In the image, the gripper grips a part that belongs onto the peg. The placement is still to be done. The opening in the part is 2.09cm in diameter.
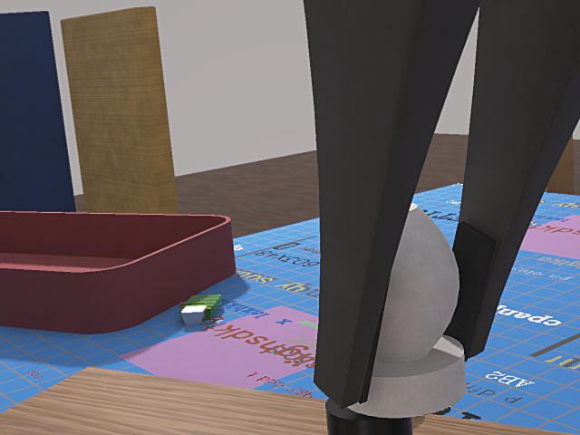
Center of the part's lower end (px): (401, 390)
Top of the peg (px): (367, 402)
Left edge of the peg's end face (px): (325, 404)
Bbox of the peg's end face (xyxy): [325, 385, 410, 420]
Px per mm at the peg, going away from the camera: 1.8
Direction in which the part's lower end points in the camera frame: [0.10, 0.97, 0.21]
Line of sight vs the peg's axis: 67°
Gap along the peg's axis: 4.3 mm
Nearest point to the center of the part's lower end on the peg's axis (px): (366, 384)
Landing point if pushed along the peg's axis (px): (402, 408)
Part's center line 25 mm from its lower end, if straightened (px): (394, 283)
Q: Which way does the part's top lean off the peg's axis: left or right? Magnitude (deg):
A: Left, 1°
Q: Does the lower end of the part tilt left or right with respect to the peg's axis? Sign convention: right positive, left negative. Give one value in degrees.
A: +1
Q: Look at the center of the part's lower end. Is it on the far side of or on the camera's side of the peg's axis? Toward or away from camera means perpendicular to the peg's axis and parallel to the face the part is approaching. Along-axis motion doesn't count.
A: Camera's side
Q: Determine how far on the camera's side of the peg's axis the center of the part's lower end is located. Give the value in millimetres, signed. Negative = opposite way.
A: +4.5
